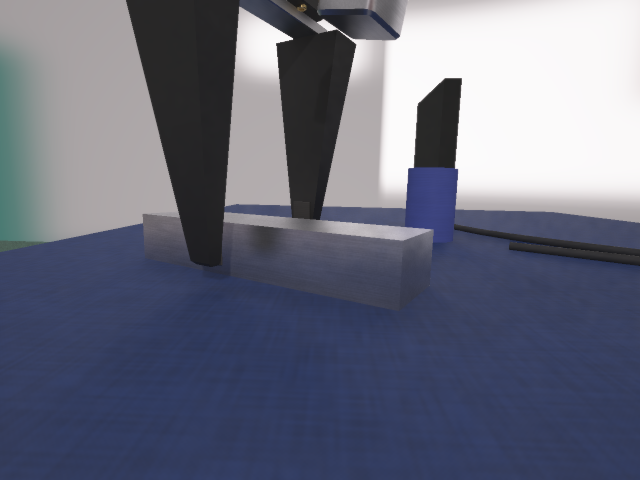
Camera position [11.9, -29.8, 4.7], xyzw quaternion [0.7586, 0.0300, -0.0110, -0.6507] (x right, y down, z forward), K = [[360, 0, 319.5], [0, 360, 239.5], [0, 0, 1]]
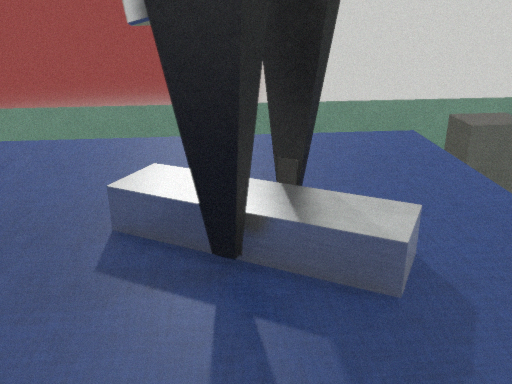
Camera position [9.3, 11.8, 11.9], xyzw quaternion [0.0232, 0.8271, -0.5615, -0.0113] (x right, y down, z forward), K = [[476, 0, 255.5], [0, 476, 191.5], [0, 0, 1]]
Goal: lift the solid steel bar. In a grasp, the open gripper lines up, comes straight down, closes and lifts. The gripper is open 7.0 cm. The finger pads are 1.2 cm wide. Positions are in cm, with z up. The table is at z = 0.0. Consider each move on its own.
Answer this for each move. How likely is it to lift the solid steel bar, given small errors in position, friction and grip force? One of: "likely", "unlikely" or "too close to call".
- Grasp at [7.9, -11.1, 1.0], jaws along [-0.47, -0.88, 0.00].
likely
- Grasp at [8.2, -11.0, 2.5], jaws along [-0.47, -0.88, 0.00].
too close to call
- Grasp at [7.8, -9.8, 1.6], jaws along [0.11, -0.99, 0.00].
unlikely
